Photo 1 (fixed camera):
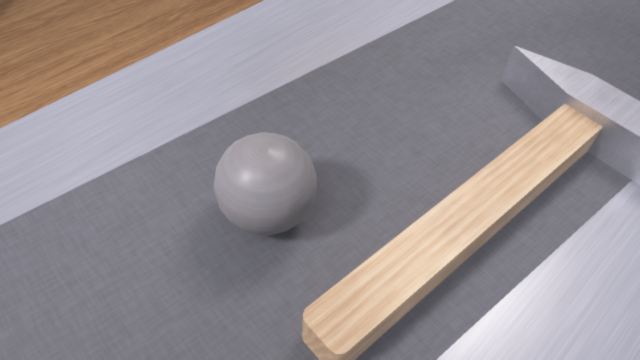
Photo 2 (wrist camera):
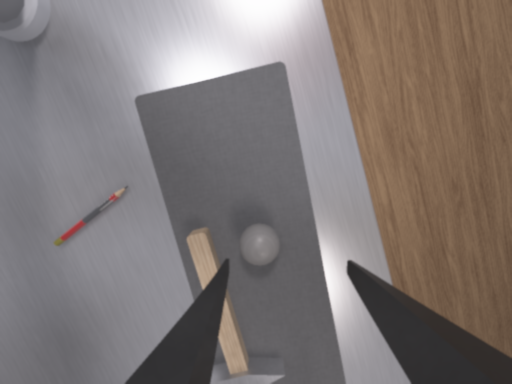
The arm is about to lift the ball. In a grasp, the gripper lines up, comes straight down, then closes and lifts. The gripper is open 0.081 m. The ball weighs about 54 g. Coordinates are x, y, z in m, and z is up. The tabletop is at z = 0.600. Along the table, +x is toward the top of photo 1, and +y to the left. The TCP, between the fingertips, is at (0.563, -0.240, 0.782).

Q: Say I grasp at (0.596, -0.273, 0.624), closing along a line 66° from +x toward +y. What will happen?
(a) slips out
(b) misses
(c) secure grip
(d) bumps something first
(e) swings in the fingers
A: d
